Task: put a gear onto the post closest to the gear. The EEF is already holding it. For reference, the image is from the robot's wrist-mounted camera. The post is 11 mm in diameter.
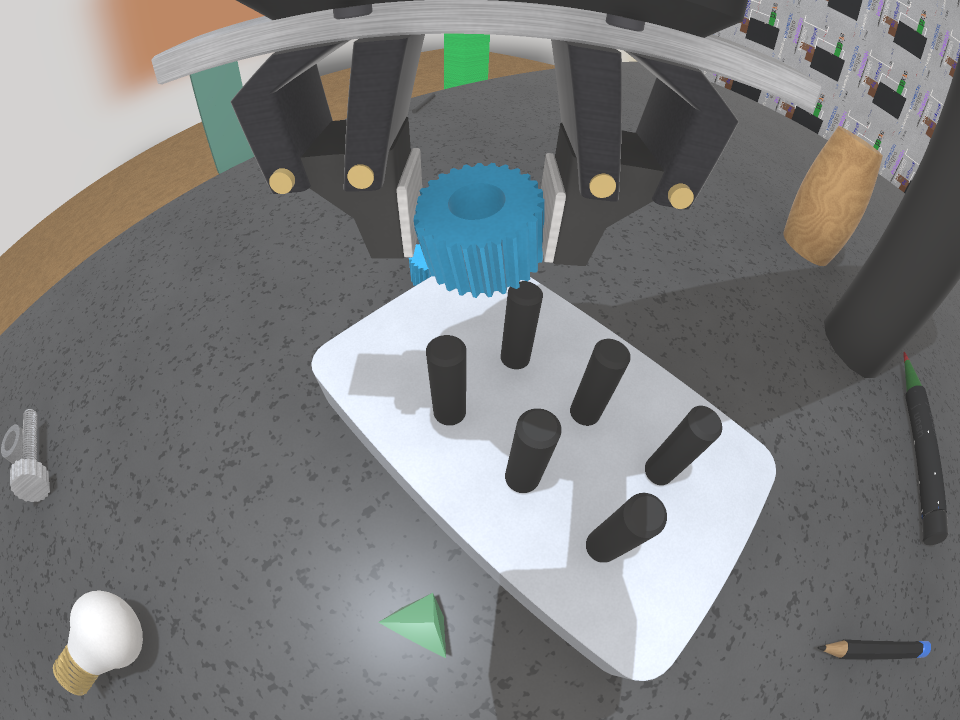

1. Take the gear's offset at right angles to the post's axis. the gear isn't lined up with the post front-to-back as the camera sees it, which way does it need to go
forward, toward the camera
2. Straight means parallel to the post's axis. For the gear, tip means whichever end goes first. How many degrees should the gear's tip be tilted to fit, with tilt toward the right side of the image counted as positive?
-9°
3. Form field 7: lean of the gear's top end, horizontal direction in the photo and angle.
Left, 9°
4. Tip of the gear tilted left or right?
Right
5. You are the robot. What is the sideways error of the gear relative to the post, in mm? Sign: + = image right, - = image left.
+9.4 mm
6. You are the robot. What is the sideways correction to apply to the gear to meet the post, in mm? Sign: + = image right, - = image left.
-9.4 mm
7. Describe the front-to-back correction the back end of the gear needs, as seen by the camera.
Leaning away from the camera
